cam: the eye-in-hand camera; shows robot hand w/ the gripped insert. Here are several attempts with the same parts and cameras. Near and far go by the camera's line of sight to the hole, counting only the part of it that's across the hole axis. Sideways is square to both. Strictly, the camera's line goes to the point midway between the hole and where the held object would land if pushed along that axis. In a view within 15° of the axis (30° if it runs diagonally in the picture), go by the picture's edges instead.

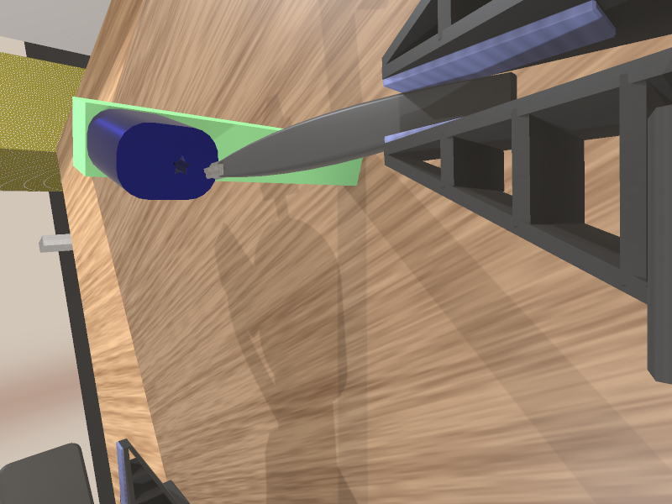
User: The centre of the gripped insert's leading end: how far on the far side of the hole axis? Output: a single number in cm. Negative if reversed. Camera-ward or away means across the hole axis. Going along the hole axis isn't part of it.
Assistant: 0.3
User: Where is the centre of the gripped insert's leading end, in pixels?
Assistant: (207, 173)
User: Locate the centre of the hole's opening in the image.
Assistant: (181, 166)

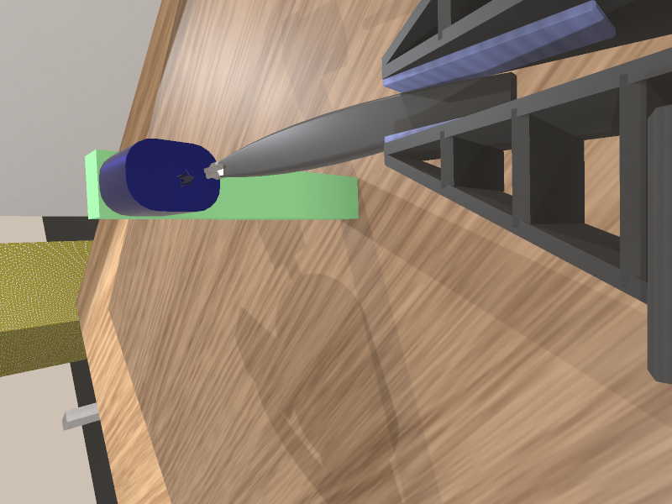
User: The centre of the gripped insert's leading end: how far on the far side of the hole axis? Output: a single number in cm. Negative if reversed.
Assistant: 0.0
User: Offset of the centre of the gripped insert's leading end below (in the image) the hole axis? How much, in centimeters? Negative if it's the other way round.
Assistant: 0.0
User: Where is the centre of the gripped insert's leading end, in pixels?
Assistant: (207, 173)
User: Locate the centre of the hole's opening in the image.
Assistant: (186, 179)

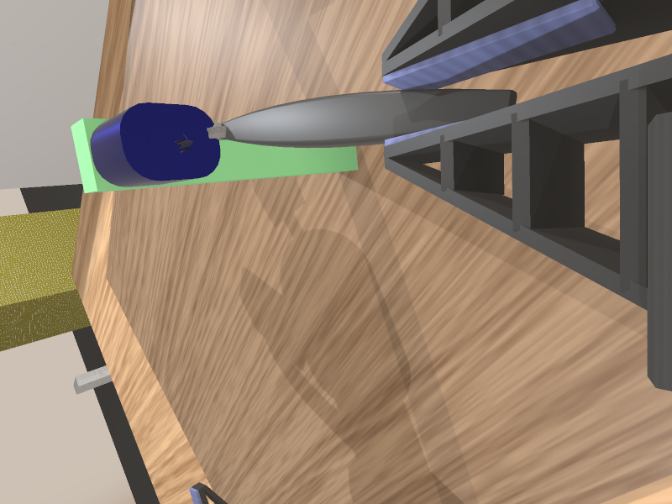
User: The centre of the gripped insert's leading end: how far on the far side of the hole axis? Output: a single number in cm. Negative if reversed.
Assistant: 0.4
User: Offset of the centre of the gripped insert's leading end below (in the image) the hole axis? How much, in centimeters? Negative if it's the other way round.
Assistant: -0.1
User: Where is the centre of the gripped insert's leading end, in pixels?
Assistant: (210, 132)
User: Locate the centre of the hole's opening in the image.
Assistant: (185, 144)

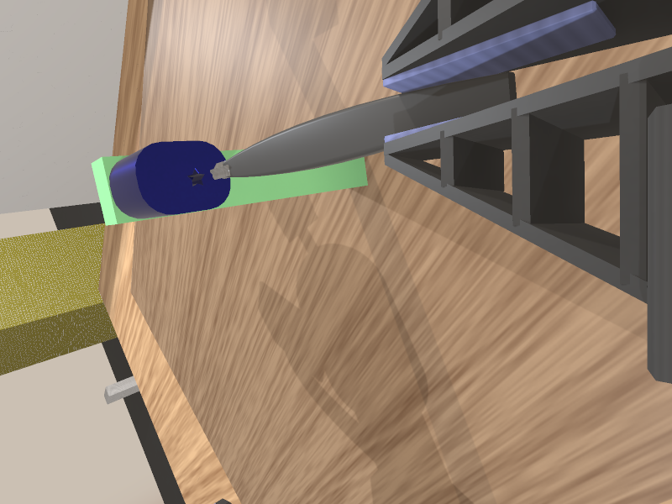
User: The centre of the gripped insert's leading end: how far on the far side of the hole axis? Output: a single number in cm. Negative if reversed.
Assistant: 0.0
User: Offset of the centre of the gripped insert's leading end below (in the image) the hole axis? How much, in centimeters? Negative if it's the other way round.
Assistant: 0.0
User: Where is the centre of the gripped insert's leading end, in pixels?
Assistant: (213, 173)
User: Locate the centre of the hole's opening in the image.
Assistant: (196, 178)
